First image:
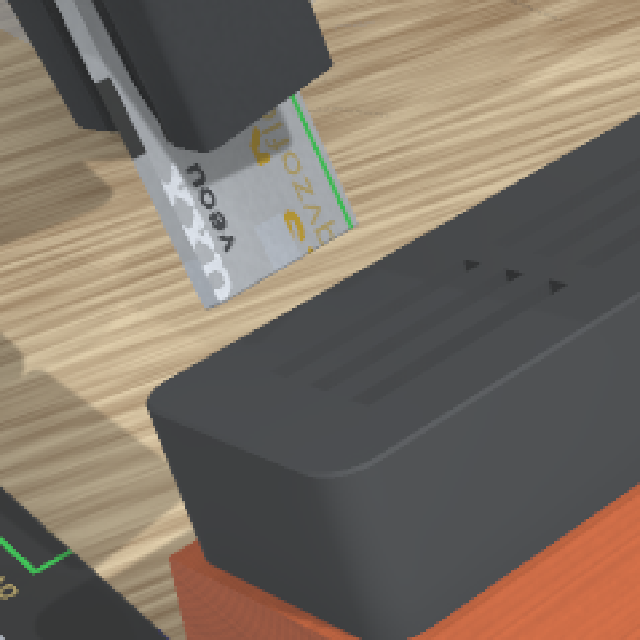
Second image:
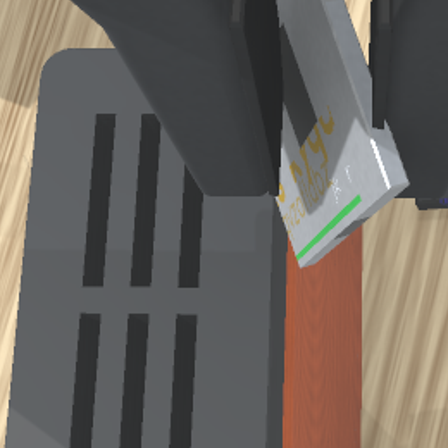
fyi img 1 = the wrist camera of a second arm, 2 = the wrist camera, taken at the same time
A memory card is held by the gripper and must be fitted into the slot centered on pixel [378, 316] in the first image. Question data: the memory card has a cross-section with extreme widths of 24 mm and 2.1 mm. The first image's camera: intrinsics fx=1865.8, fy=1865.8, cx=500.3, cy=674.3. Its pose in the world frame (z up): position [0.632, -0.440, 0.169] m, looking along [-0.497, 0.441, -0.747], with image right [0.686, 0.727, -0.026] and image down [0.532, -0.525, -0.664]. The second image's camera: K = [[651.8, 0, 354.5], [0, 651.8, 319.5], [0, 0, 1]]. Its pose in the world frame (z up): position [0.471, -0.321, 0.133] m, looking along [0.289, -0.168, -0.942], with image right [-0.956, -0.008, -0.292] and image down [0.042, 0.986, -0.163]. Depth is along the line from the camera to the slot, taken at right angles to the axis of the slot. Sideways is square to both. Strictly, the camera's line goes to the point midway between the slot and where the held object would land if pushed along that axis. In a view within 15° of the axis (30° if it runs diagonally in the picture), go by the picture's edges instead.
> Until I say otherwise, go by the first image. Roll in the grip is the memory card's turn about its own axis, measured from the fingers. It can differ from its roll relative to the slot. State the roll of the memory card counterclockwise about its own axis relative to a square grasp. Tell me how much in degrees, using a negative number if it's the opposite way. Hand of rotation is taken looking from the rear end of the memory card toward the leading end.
21

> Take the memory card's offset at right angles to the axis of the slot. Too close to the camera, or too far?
Too far.

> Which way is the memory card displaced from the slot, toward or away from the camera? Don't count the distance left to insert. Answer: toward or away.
away

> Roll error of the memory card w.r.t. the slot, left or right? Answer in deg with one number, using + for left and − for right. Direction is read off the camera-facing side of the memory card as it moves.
-21

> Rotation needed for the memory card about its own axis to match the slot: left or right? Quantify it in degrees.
Left, 21°

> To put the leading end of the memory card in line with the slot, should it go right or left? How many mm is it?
Right, 7.1 mm

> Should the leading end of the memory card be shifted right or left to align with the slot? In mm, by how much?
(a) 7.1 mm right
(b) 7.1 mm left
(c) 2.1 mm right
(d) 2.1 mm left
a

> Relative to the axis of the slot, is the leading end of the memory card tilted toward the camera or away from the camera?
Toward

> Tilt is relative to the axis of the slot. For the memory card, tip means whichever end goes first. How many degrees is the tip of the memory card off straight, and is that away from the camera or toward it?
16°, toward the camera

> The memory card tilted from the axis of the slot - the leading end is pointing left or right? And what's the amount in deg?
Right, 8°

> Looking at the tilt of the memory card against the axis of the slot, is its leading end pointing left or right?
Right

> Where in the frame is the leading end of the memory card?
[285, 266]

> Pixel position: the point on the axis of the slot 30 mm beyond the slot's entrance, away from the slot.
[285, 4]

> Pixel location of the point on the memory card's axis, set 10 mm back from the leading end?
[240, 170]

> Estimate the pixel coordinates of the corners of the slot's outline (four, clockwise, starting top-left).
[269, 371], [463, 259], [481, 263], [286, 377]

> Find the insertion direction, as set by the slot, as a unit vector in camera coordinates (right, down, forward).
[0.23, 0.79, 0.56]

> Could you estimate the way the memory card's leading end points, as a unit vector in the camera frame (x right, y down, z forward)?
[0.40, 0.86, 0.31]

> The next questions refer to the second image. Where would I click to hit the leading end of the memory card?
[276, 179]

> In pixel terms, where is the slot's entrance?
[192, 199]

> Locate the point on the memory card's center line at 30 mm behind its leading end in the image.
[345, 65]

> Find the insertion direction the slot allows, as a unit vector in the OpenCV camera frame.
[-0.01, 0.17, 0.99]

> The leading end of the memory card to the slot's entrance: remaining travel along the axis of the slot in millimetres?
3.9 mm

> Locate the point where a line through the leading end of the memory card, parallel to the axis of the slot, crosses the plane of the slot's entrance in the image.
[280, 190]

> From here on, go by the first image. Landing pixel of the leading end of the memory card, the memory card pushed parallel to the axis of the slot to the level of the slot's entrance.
[297, 301]

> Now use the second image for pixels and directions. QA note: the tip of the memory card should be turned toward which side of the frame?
Right

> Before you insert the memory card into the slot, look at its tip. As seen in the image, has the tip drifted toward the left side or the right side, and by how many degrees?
The left side, 15 degrees

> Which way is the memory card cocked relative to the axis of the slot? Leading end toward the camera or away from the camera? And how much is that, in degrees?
Away, 9°
